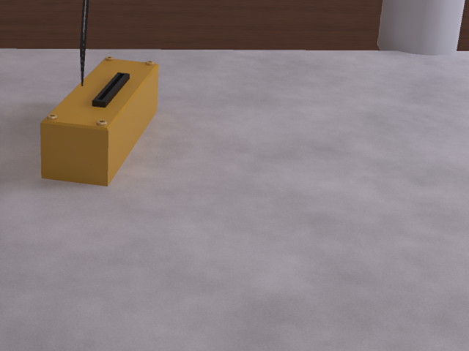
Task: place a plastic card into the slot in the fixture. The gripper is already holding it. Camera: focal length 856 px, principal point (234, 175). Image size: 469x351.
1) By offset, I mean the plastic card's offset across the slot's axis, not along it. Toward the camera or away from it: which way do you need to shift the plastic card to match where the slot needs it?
Away

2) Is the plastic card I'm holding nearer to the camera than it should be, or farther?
It's nearer than it should be.

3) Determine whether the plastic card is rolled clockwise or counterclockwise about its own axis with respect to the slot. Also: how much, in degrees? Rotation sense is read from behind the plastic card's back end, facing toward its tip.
counterclockwise, 18°

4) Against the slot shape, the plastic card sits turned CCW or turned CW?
CCW

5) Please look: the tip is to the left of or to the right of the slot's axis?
left

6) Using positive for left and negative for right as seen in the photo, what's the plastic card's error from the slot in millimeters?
+18.8 mm

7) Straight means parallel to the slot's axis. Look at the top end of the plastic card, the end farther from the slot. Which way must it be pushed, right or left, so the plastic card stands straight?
Left

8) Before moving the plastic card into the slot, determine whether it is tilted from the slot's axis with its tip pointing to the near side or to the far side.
far side

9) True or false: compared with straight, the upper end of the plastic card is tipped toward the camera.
True

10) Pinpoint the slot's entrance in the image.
(111, 86)

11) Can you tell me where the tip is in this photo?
(81, 67)

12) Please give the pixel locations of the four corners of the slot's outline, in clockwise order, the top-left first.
(120, 73), (124, 74), (102, 100), (97, 99)

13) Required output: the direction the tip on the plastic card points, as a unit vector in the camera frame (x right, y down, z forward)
[-0.15, 0.86, 0.49]

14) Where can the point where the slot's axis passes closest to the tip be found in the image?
(112, 53)

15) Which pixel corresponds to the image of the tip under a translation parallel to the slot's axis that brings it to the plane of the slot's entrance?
(81, 102)

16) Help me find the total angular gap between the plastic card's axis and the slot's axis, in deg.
7°
